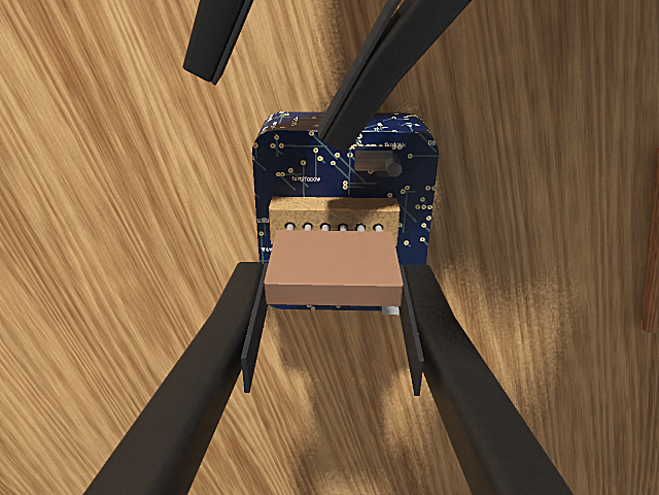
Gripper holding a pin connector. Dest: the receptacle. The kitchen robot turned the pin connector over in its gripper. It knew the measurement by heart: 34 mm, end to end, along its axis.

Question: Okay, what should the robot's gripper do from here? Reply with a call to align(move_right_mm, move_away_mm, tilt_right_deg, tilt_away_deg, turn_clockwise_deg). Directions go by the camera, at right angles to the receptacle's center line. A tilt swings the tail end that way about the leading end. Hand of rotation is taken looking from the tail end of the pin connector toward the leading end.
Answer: align(-0.1, 0.1, 0, 0, 0)
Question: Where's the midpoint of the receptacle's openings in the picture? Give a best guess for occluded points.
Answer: (334,228)
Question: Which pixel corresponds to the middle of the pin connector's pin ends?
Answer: (334,227)
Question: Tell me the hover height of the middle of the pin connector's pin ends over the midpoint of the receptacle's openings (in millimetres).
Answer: 0 mm
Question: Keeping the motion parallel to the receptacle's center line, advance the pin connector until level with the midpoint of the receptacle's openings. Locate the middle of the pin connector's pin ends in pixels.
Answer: (334,227)
